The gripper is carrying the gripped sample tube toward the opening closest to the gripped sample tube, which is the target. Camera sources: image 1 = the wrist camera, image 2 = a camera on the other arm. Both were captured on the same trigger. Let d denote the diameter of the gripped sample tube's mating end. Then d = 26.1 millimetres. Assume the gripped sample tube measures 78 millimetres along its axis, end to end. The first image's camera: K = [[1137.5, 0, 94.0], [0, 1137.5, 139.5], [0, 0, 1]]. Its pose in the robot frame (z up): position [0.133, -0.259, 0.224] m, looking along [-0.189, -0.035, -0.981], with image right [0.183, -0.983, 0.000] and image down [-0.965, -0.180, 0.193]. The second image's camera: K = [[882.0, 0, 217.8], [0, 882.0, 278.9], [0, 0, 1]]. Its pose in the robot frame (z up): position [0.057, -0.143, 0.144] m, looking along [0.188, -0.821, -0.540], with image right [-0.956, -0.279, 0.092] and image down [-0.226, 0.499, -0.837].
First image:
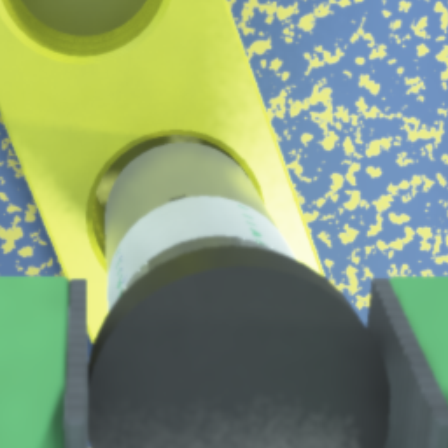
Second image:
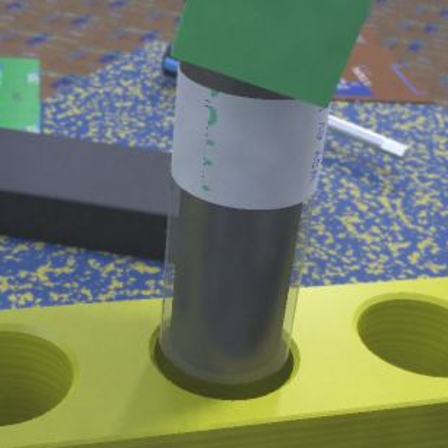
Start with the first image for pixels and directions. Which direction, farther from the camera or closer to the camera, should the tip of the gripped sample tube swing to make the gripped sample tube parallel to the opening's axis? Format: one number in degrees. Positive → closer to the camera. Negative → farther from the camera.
0
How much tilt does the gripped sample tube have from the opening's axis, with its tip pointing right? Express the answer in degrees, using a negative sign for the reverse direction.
0
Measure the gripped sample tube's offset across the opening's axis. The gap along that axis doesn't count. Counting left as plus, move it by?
1 mm
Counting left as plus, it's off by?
-1 mm
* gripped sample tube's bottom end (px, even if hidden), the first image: [181, 216]
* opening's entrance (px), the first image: [175, 217]
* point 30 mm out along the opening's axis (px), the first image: [190, 271]
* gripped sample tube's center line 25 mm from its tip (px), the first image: [194, 260]
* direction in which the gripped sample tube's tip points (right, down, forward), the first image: [0.00, -0.19, 0.98]
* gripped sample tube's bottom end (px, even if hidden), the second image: [223, 346]
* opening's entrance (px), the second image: [224, 350]
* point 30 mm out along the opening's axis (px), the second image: [240, 219]
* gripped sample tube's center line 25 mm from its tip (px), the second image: [236, 239]
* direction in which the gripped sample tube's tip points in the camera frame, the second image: [-0.09, 0.84, 0.54]
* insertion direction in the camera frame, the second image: [-0.09, 0.84, 0.54]
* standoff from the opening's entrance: 0 mm
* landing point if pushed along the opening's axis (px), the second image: [223, 347]
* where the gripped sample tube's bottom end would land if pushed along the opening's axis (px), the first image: [181, 216]
